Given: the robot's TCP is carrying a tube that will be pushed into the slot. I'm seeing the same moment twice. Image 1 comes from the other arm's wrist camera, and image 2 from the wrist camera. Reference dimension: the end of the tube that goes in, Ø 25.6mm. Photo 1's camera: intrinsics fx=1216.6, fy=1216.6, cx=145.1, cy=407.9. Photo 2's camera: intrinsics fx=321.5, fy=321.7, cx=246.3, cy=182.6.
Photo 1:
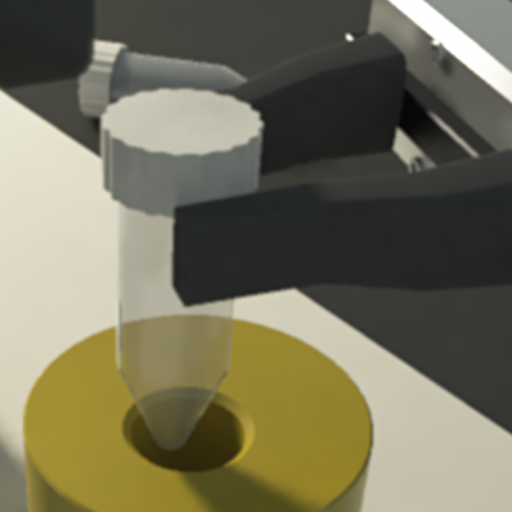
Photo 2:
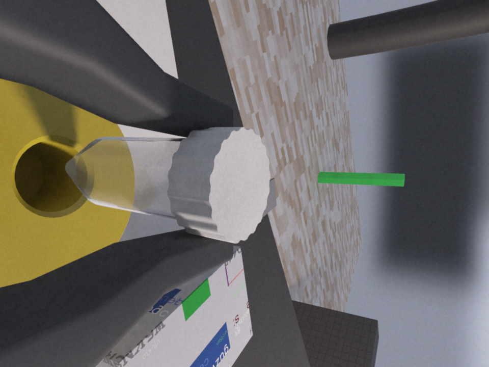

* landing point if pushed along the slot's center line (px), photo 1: (170, 442)
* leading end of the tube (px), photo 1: (170, 441)
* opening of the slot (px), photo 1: (188, 427)
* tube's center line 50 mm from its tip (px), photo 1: (176, 258)
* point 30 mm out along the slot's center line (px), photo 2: (107, 179)
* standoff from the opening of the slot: 0.3 mm
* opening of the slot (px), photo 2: (57, 176)
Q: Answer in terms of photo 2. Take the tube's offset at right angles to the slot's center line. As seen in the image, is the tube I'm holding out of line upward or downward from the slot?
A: upward
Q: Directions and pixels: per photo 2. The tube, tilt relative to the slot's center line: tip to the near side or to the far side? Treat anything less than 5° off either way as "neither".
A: neither
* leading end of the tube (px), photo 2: (73, 167)
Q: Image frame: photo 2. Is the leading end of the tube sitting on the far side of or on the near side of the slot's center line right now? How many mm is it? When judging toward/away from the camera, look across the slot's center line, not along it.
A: far side, 6.0 mm
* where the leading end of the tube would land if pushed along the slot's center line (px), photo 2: (72, 167)
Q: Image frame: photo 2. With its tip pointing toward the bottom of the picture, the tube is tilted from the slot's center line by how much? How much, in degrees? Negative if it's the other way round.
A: -3
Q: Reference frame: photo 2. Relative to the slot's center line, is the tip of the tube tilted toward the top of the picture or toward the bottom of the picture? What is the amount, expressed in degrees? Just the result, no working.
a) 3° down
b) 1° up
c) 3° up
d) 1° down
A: c
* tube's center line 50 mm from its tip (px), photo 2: (162, 177)
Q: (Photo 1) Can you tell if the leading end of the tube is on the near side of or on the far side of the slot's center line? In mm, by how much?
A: near side, 5.7 mm
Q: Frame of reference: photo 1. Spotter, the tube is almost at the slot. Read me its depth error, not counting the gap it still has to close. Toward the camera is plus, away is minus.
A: +5.7 mm
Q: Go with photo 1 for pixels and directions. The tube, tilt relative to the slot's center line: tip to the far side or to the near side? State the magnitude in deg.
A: near side, 3°
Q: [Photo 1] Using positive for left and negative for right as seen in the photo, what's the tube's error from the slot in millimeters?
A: +4.2 mm
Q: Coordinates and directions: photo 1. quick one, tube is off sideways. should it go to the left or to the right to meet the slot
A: to the right
